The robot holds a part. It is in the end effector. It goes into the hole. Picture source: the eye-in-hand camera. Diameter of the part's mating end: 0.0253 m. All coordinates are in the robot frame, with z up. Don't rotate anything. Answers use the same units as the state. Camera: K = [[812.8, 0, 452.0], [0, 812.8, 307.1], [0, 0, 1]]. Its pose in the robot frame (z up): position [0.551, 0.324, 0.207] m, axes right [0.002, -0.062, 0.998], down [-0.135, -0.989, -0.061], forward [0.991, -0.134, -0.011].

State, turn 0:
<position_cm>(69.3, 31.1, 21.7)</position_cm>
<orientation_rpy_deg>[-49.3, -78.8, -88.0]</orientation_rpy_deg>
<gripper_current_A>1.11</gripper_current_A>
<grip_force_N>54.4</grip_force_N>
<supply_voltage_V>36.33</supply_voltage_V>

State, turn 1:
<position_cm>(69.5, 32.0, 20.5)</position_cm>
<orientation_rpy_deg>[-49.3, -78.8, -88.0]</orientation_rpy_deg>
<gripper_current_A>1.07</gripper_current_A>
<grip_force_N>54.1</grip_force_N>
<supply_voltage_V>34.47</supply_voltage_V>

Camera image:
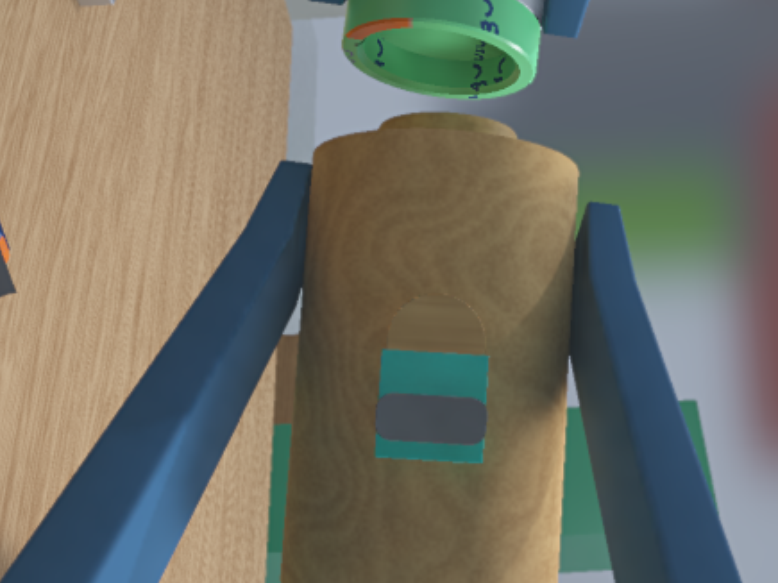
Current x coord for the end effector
69.5 cm

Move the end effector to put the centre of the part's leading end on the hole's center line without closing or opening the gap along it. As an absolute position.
(68.8, 32.2, 20.2)
